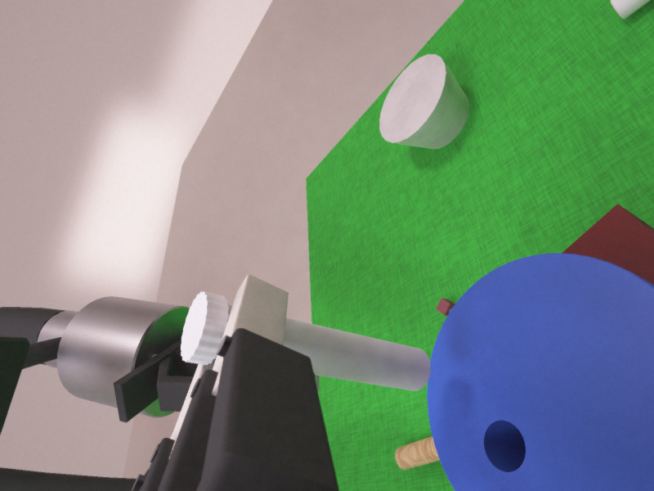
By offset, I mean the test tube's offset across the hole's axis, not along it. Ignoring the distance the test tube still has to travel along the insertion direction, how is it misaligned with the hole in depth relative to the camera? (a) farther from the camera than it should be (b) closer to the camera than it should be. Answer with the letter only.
a

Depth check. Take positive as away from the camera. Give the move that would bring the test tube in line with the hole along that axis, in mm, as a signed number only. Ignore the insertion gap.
-22.6

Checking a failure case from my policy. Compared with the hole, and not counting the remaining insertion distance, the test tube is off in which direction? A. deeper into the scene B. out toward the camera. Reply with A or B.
A

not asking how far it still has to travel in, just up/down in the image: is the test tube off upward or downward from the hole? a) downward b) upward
b

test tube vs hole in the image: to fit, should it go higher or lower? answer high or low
low

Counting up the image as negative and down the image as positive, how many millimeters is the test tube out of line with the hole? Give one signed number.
-23.9 mm
